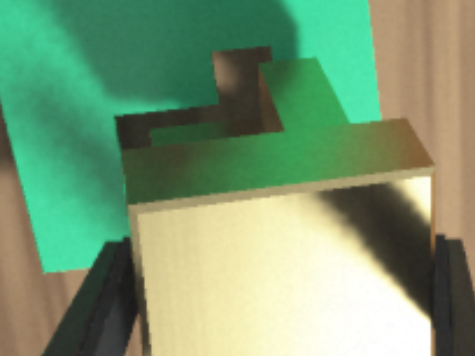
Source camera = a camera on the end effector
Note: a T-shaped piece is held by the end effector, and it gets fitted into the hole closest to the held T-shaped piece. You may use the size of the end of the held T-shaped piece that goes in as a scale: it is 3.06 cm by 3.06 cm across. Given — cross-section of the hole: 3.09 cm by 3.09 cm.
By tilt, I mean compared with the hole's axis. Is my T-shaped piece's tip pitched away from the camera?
Yes.
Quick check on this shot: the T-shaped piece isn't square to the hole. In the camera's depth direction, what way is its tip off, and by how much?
Away from the camera, 2°
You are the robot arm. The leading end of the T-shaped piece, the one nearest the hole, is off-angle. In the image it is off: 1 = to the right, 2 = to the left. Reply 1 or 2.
2
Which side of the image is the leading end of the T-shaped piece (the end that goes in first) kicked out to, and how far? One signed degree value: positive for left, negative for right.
11°
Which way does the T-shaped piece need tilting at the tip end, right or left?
Right
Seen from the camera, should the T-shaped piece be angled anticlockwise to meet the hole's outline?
Yes
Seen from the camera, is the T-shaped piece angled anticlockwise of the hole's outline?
No
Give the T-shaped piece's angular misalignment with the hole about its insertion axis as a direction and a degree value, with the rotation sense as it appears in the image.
clockwise 5 deg
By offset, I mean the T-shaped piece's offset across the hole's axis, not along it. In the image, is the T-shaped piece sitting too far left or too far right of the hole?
Right
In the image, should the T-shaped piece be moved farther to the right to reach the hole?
No
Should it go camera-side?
No.
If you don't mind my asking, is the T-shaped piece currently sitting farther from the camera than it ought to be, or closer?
closer
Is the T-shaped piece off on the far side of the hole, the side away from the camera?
No
